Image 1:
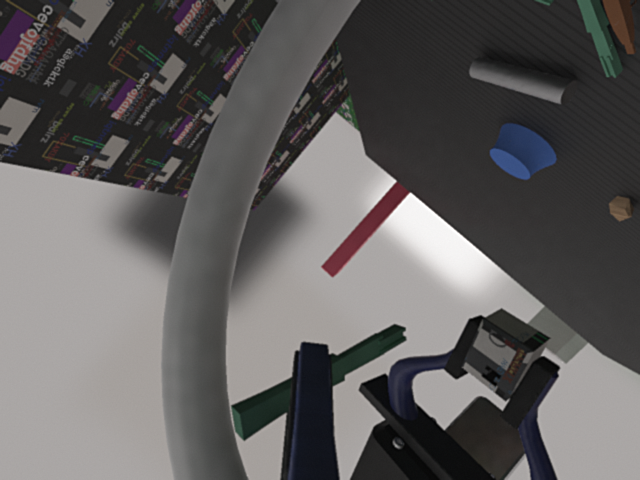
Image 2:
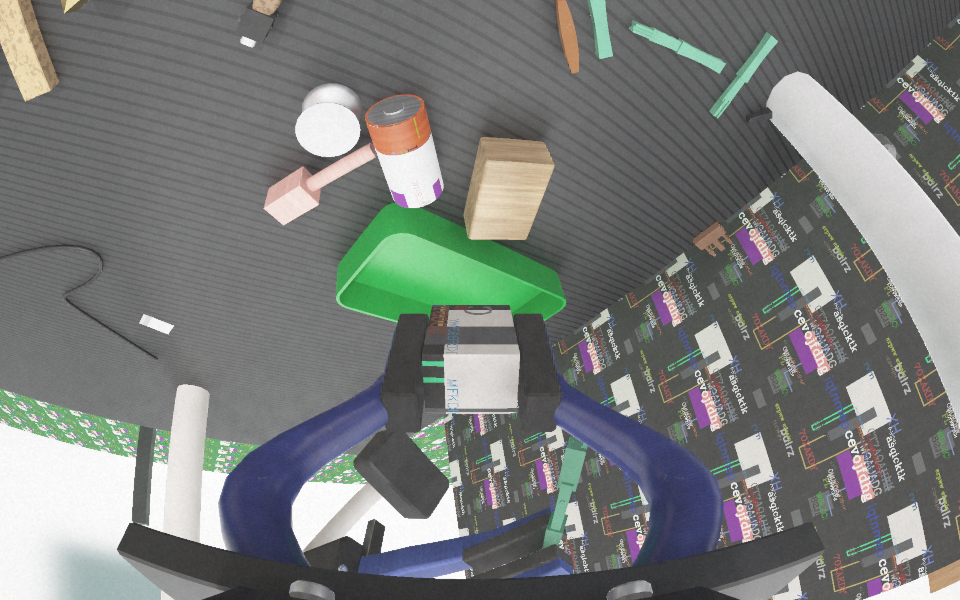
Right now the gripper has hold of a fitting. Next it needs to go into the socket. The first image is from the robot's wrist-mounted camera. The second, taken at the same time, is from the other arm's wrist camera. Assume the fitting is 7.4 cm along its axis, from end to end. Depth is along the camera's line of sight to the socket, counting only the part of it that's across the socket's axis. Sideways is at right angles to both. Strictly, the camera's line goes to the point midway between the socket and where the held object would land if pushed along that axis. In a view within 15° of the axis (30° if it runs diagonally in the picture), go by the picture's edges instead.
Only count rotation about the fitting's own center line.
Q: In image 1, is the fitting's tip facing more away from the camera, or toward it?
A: Away
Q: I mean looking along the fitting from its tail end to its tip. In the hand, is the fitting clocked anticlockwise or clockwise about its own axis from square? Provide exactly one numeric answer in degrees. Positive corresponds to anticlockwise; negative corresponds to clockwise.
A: 21.6
